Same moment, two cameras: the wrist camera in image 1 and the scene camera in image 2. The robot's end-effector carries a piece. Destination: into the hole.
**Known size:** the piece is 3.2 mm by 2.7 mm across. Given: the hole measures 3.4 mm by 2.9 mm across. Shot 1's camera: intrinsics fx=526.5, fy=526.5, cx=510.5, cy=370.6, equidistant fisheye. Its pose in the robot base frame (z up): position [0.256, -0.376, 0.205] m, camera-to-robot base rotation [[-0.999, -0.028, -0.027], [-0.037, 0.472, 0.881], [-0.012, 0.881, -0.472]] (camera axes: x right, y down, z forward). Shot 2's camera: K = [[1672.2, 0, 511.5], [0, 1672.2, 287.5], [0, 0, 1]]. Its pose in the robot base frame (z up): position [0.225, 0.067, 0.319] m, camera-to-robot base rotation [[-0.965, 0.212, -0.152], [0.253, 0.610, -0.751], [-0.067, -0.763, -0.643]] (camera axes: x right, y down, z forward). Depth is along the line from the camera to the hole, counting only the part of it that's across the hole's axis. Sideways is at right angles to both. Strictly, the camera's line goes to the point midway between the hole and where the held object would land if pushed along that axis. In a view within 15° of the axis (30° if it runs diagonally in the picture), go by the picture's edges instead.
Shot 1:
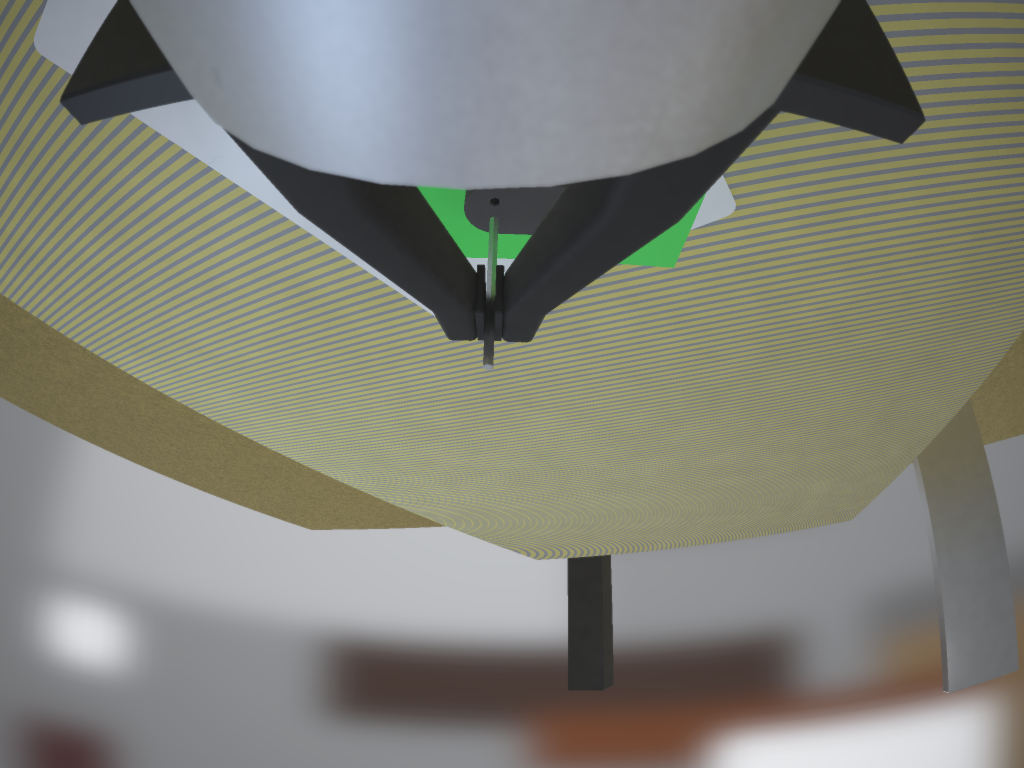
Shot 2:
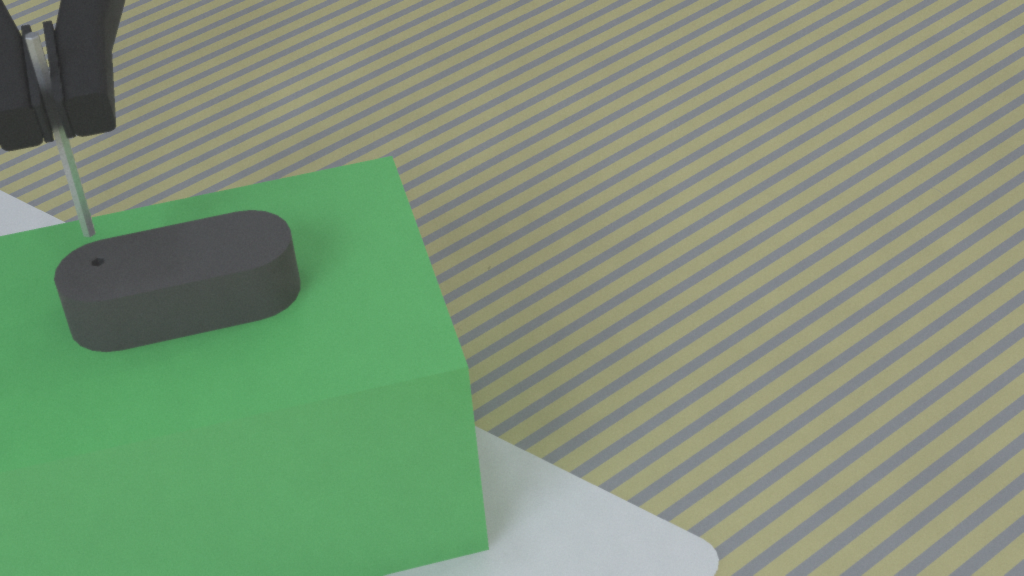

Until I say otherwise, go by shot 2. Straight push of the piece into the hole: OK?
Yes. It's lined up and straight, so guide it straight in.
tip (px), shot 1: (494,219)
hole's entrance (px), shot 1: (495,202)
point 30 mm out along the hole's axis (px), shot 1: (491,272)
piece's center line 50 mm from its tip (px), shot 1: (488,356)
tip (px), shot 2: (89,233)
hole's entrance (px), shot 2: (97,261)
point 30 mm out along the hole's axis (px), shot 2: (67,156)
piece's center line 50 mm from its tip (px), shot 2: (35,48)
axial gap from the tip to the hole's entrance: 8.1 mm
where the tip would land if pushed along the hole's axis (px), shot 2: (97,261)
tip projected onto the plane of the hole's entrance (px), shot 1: (495,202)
